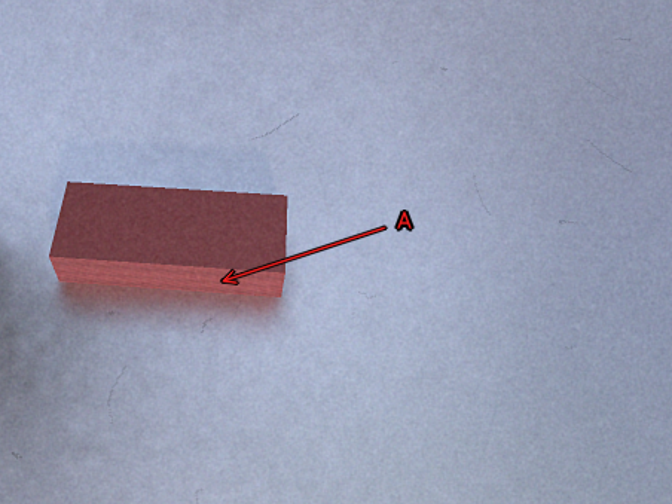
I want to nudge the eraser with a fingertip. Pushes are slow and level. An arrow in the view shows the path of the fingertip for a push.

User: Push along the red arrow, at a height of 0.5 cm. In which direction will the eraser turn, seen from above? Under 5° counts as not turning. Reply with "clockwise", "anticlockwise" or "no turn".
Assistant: clockwise
